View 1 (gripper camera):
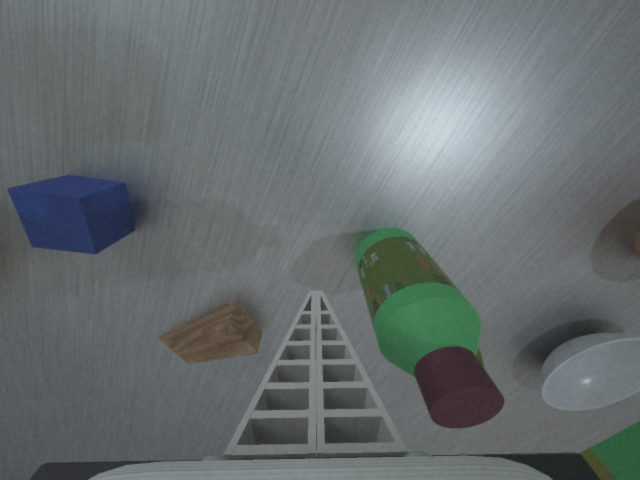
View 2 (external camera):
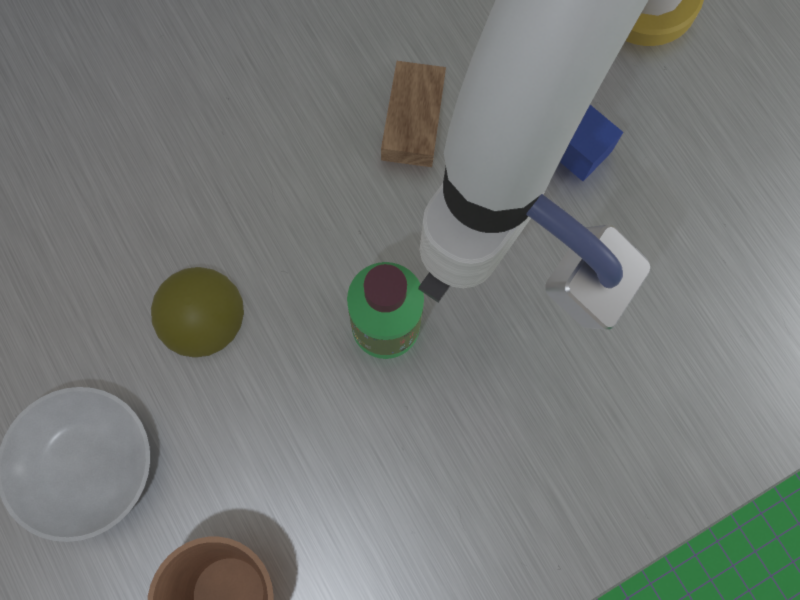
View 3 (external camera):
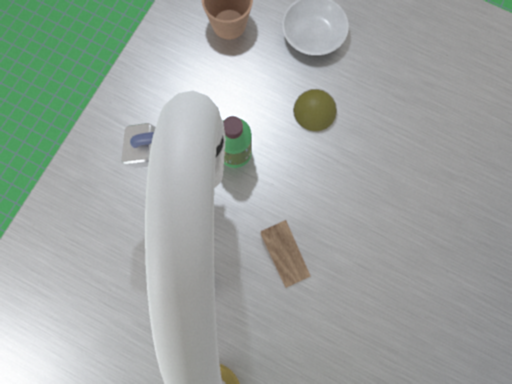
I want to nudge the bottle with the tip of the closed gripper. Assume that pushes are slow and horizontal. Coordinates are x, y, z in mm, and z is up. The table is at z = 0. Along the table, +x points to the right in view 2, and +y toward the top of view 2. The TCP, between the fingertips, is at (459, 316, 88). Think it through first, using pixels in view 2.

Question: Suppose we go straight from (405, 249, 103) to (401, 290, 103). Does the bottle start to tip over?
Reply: Center of mass: (385, 310)
Path: (391, 344) to (385, 284)
The push is 103 mm up, and the edge of the base is 26 mm past the center of mass.
Tipping takes table friction over about 0.3, and most tables have more.
Answer: Yes.
